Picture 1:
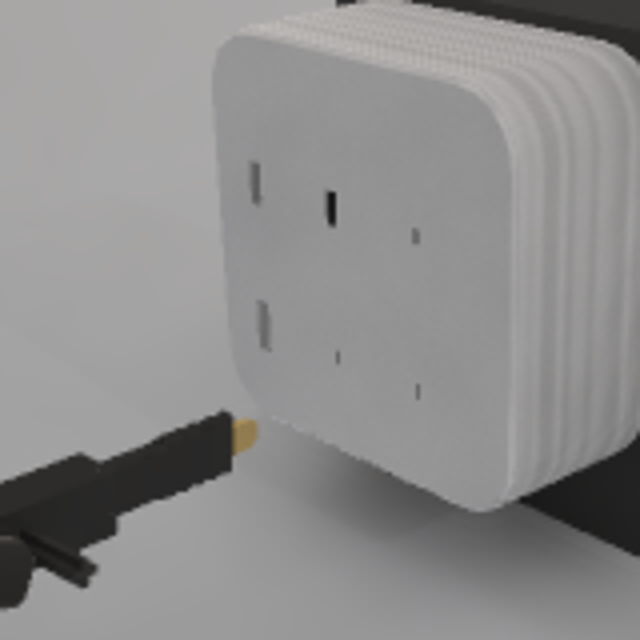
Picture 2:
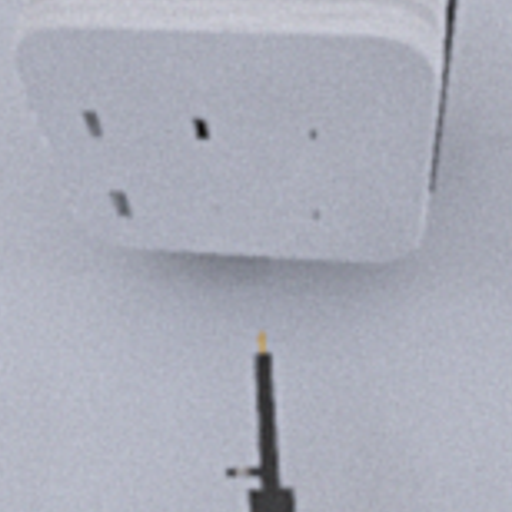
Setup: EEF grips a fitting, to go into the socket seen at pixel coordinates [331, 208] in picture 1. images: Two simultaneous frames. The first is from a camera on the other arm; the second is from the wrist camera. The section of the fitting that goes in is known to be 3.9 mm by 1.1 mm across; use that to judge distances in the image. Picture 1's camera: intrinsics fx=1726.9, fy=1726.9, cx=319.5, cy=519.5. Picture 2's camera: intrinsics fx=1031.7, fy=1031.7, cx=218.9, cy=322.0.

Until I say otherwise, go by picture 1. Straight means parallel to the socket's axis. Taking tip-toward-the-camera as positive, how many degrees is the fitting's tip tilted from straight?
-11 degrees
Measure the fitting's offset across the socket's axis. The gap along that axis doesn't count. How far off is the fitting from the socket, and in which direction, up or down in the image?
24 mm down
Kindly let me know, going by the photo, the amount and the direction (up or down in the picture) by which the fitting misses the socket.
Down, 24 mm
